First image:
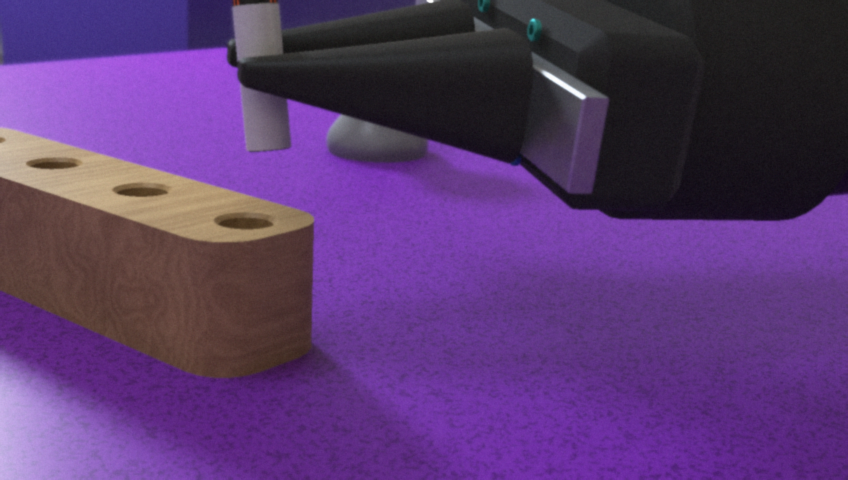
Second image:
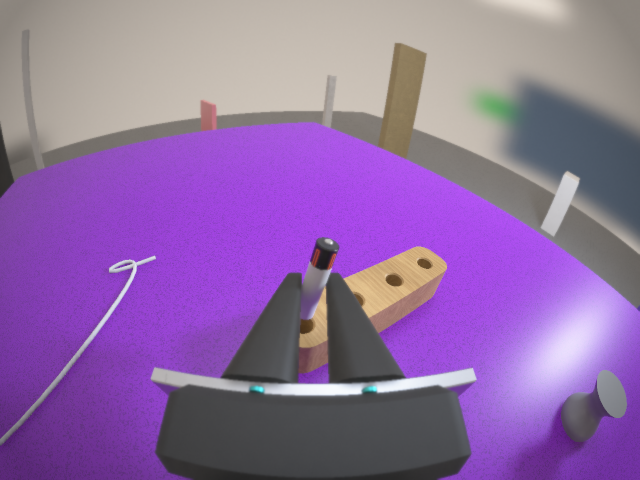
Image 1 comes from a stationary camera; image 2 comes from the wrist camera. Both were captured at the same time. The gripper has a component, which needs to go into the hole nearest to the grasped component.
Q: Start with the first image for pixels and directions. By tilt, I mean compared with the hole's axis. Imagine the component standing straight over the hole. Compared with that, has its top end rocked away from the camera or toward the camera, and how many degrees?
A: Away from the camera, 9 degrees.
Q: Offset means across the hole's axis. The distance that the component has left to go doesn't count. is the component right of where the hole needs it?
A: yes
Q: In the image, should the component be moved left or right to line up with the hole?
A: Left
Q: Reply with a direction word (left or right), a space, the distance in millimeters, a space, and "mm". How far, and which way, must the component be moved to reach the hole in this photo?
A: left 5 mm
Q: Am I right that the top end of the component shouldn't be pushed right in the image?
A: No
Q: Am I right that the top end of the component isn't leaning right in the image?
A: Yes
